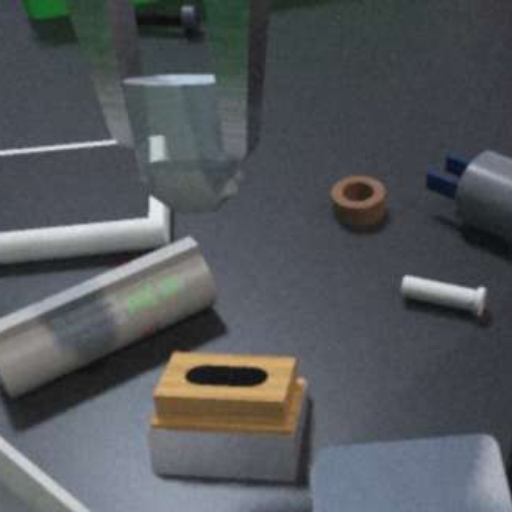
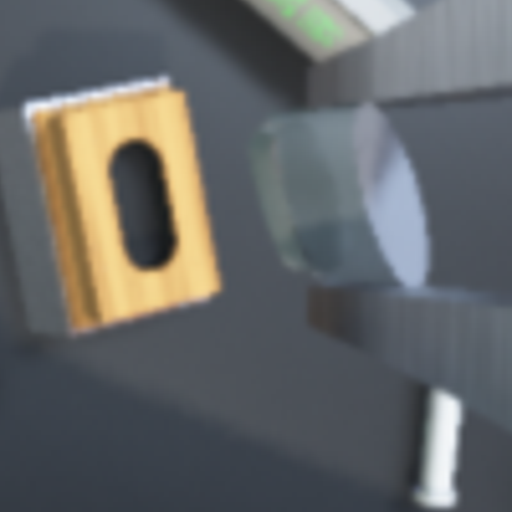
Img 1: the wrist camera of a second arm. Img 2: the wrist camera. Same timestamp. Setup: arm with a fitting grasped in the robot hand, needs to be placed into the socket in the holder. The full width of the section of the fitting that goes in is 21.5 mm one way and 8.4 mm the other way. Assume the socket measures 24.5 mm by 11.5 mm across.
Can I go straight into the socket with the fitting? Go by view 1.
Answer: Not yet. Turn the fitting 9 degrees clockwise, as seen from its tail end. Move the fitting 3 mm right and 2 mm farther from the camera. Then guide it straight in.
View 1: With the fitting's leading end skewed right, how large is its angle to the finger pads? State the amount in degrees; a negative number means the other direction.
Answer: 0
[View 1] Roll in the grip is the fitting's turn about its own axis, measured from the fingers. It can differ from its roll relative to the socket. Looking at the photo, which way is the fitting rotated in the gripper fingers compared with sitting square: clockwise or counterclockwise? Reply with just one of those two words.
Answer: counterclockwise
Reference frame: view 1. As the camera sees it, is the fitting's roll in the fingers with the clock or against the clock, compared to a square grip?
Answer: against the clock
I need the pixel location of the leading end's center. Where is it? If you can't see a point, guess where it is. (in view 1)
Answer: [195, 209]
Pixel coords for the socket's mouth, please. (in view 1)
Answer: [226, 375]
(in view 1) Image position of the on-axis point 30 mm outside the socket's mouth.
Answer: [214, 276]
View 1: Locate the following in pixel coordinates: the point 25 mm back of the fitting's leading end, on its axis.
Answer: [180, 97]
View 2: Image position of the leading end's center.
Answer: [271, 197]
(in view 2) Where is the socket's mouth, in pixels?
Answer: [143, 205]
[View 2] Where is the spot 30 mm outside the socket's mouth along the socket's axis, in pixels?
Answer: [226, 205]
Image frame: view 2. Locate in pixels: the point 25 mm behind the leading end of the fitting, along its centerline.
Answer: [374, 196]
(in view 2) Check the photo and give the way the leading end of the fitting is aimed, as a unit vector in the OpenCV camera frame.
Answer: [-0.37, 0.00, 0.93]
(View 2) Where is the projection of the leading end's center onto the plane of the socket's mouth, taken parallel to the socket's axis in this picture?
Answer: [128, 197]
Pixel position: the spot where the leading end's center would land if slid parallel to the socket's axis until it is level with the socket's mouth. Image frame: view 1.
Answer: [218, 380]
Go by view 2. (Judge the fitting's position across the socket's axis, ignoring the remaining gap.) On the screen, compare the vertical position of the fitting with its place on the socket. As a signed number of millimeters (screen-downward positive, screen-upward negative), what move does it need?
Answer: +1 mm
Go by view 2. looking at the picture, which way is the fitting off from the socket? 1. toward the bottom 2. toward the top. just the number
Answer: 2
